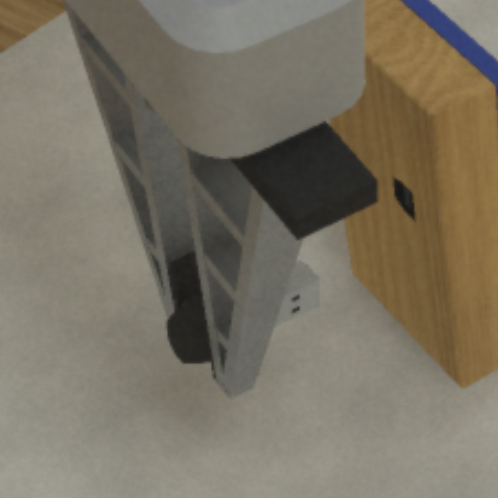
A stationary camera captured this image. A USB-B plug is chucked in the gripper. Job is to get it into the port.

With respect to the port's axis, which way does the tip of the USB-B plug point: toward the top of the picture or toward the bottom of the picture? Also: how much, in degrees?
down, 3°

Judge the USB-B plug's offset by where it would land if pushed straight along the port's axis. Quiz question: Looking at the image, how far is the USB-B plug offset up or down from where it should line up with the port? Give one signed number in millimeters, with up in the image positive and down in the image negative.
-6.3 mm

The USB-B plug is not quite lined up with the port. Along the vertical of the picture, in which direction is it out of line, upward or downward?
Downward

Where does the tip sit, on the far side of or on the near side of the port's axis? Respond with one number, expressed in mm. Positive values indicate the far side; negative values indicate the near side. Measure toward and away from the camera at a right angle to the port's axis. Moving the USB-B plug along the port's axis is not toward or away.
-7.2

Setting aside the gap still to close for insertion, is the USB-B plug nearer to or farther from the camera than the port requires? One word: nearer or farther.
nearer

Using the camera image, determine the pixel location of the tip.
[310, 280]

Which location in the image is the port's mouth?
[404, 197]

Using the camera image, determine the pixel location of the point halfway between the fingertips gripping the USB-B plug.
[209, 352]

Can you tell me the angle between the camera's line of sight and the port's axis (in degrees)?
70°

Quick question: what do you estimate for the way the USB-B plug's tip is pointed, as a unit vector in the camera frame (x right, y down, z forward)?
[0.81, -0.40, 0.44]

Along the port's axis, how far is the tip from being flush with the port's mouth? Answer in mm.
28.4 mm

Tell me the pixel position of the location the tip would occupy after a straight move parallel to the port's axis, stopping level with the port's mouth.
[429, 219]
